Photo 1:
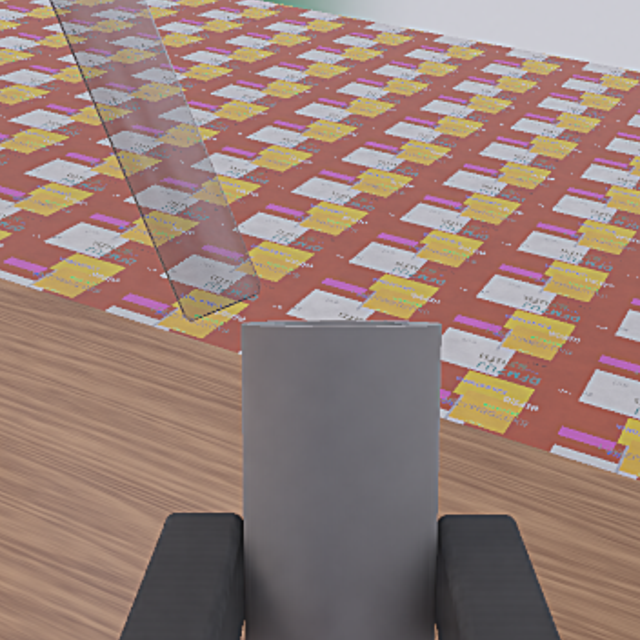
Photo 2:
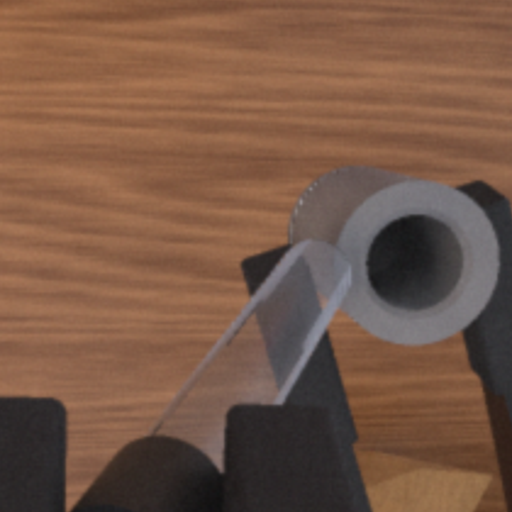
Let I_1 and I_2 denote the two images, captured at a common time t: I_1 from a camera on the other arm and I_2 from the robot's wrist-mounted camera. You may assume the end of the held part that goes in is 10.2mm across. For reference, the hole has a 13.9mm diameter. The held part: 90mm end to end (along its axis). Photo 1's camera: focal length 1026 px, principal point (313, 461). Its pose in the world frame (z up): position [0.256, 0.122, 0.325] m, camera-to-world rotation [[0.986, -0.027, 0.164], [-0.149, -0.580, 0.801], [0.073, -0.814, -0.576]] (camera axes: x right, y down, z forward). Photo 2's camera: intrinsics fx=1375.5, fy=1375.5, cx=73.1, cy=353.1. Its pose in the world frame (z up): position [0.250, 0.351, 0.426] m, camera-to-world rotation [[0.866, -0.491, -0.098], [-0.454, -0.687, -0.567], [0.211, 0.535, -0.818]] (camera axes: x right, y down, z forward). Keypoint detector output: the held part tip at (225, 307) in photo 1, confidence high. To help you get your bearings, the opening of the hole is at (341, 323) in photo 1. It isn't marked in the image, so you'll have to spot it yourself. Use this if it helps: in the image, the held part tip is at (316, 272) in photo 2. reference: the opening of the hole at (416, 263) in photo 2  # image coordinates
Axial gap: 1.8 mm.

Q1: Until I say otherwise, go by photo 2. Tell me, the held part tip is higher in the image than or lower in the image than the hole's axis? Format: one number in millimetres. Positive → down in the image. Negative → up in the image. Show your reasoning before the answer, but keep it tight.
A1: Tip at (316, 272), hole at (416, 263)
Gap along the axis ≈ 1.8 mm
Pushed straight in, it lands at (314, 271)
Its miss has a component of 7.4 px down in the image
Scale that way ≈ 6.99 px/mm
Offset = 7.4 / 6.99 = 1.1 mm
Answer: 1.1
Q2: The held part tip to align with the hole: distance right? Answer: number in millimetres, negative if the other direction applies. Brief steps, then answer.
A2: Tip at (316, 272), hole at (416, 263)
Gap along the axis ≈ 1.8 mm
Pushed straight in, it lands at (314, 271)
Its miss has a component of 101.6 px left
Scale that way ≈ 7.03 px/mm
Offset = 101.6 / 7.03 = 14.5 mm
Answer: 14.5
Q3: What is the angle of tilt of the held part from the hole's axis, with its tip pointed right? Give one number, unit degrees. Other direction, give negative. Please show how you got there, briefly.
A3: Tip at (316, 272)
50 mm back along its center line: (229, 400)
If it were straight, that would be at (394, 331)
The difference has a component of 156.9 px left
At about 9.32 px/mm, that's 156.9 / 9.32 = 16.8 mm
Its rear end leans asin(16.8 / 50) = 20° that way, so its tip points right
Answer: 20
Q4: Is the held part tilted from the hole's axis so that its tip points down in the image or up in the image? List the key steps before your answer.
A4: Tip at (316, 272)
50 mm back along its center line: (229, 400)
If it were straight, that would be at (394, 331)
The difference has a component of 76.2 px down in the image
At about 9.14 px/mm, that's 76.2 / 9.14 = 8.3 mm
Its rear end leans asin(8.3 / 50) = 10° that way, so its tip points up in the image
Answer: up
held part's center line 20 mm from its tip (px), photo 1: (158, 147)
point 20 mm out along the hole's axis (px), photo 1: (342, 146)
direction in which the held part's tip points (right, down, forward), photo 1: [0.37, 0.91, 0.19]
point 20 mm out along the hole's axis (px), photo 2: (453, 282)
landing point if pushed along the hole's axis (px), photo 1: (225, 322)
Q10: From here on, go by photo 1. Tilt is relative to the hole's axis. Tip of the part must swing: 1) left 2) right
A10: 1
